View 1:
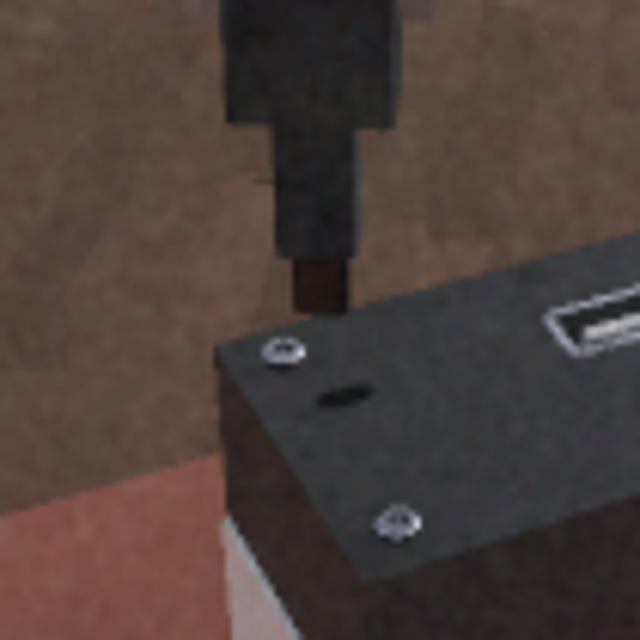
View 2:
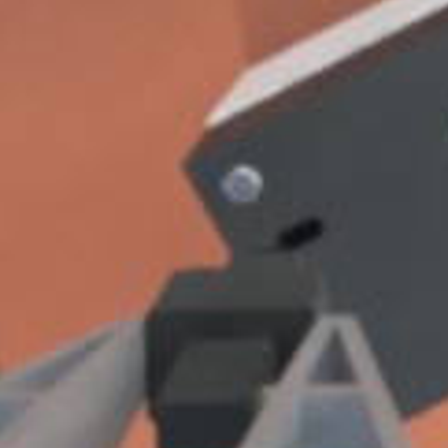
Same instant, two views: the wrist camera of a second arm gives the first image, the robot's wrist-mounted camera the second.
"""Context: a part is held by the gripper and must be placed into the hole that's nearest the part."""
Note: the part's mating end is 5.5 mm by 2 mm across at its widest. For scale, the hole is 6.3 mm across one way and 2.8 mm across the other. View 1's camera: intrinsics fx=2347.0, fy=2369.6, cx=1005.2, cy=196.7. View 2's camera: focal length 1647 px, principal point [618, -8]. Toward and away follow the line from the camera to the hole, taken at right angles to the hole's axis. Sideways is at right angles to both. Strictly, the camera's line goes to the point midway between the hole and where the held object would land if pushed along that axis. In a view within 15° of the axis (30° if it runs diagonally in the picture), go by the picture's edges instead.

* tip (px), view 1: [321, 310]
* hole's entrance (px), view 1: [343, 397]
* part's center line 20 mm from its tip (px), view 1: [316, 133]
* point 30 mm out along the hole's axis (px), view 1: [330, 143]
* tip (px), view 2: [274, 256]
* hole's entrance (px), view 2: [299, 234]
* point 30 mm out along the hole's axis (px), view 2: [268, 315]
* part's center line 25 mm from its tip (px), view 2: [247, 322]
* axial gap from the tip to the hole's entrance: 10.5 mm
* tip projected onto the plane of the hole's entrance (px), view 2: [285, 231]
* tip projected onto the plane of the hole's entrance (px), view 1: [326, 394]

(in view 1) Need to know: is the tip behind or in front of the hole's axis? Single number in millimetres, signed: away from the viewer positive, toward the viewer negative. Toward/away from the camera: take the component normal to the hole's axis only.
+0.6

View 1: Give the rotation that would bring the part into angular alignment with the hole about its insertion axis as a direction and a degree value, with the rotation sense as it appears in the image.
anticlockwise 27 deg

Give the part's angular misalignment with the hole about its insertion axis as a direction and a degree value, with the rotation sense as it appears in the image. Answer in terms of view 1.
clockwise 27 deg

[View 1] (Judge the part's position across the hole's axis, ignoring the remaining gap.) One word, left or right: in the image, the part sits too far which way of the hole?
left

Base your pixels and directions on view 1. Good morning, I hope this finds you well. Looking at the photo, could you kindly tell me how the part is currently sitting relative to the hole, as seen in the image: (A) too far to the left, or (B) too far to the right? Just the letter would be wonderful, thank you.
A

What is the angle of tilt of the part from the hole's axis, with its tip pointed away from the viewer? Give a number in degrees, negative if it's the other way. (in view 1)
-2

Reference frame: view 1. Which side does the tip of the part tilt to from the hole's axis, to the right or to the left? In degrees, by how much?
1° left

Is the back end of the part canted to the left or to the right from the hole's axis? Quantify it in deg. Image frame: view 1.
1° right
